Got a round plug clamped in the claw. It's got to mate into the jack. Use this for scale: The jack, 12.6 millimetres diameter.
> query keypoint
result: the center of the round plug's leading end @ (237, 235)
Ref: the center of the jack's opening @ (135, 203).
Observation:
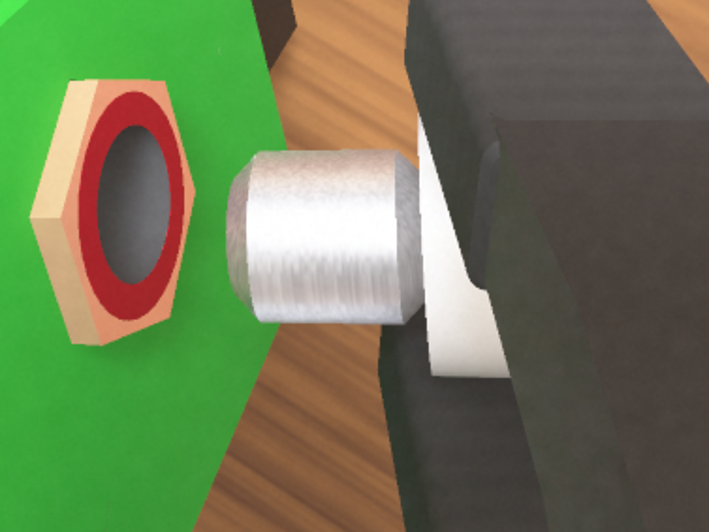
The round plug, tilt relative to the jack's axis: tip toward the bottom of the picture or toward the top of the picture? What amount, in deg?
1 deg down
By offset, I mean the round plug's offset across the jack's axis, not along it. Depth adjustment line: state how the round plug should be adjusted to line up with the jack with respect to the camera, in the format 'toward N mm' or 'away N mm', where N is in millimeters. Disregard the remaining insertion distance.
away 2.4 mm
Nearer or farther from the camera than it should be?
nearer
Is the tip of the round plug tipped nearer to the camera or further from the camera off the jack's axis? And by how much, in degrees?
12 deg nearer
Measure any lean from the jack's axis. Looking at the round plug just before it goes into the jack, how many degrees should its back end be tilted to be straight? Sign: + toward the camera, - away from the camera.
+12°
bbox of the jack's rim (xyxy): [96, 125, 169, 284]
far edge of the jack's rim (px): (169, 204)
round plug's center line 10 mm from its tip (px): (371, 235)
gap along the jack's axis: 10.1 mm
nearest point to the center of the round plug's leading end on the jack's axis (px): (250, 204)
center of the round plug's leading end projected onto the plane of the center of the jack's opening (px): (119, 232)
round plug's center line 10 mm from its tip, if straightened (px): (365, 237)
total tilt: 12 deg
